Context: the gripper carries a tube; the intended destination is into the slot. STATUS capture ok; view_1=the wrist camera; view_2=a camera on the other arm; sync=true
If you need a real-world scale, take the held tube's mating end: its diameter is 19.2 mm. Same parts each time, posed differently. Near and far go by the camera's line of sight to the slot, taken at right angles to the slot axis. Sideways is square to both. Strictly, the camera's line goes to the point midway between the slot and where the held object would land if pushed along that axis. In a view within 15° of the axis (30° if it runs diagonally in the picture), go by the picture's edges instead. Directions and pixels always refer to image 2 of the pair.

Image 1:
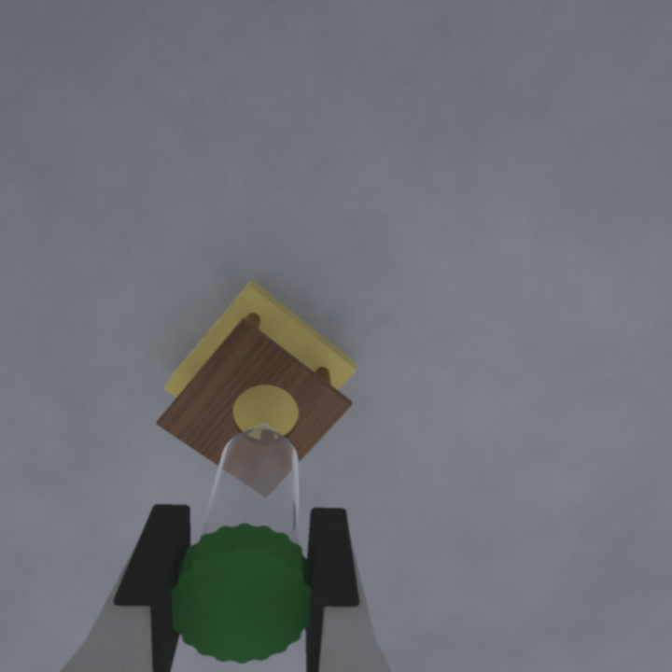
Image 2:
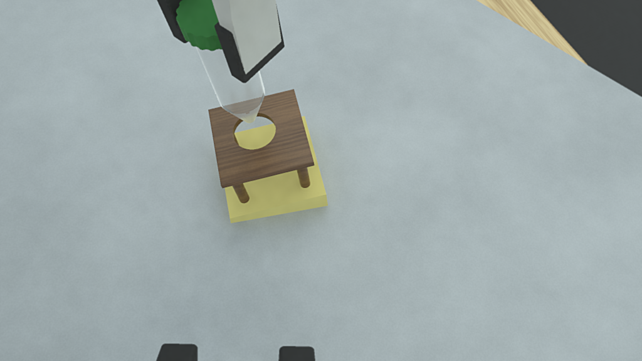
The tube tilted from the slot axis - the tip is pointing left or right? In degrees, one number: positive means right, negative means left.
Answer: 0
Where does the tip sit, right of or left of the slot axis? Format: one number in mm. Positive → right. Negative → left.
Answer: 0
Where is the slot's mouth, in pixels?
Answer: (254, 130)

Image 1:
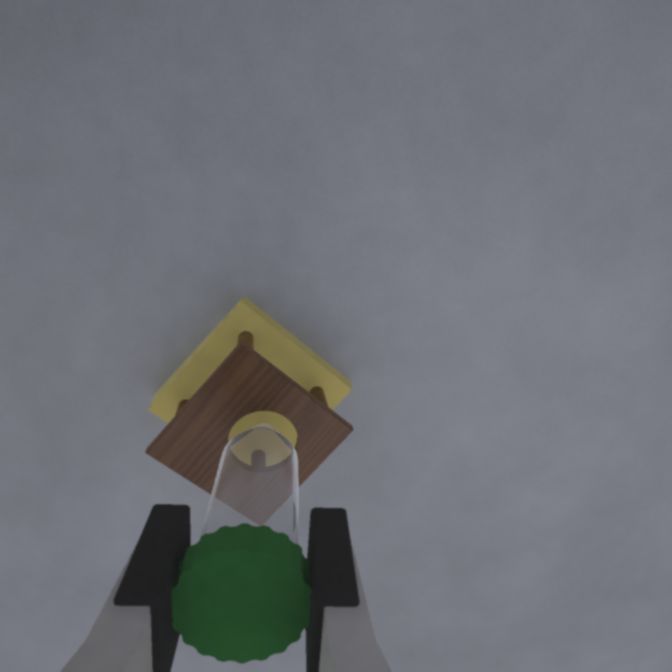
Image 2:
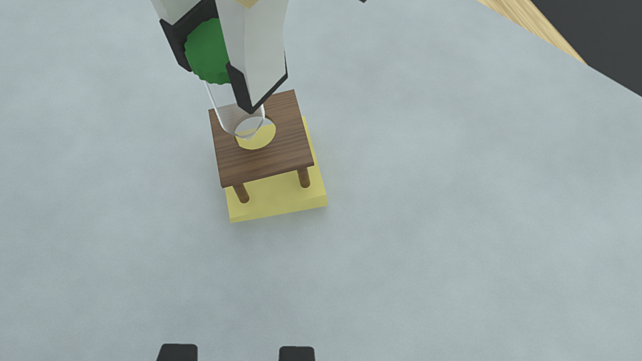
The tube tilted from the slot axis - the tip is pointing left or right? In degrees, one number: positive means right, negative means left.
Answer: -2
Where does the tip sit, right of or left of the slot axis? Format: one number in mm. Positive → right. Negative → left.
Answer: -3
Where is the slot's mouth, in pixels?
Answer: (254, 130)

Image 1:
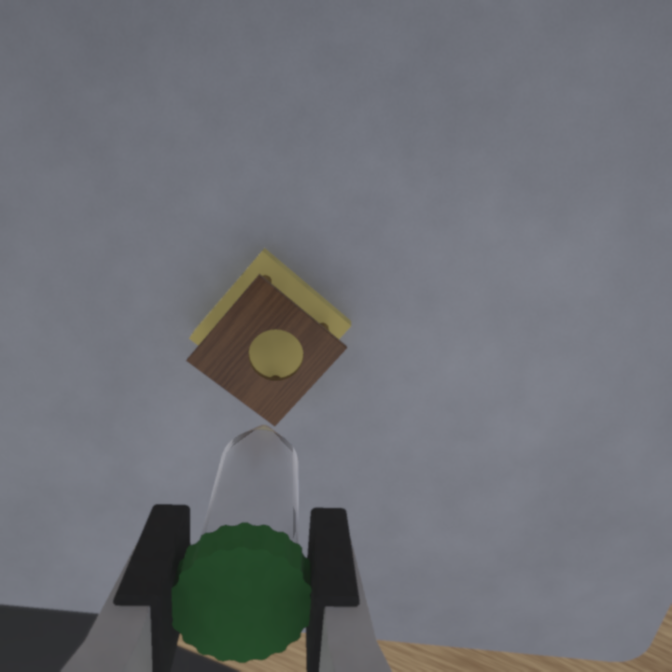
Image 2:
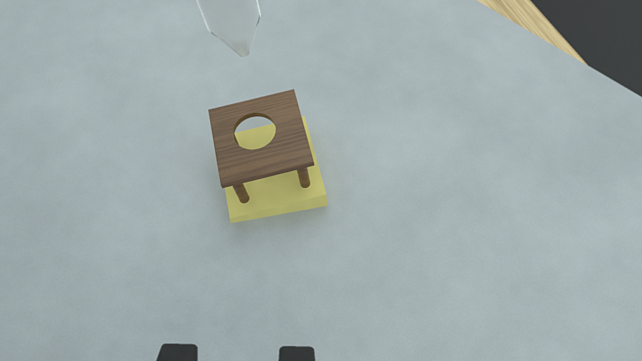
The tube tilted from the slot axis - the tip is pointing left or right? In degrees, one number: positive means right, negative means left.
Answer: 0
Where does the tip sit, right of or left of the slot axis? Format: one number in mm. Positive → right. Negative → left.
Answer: +6
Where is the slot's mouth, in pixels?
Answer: (254, 130)
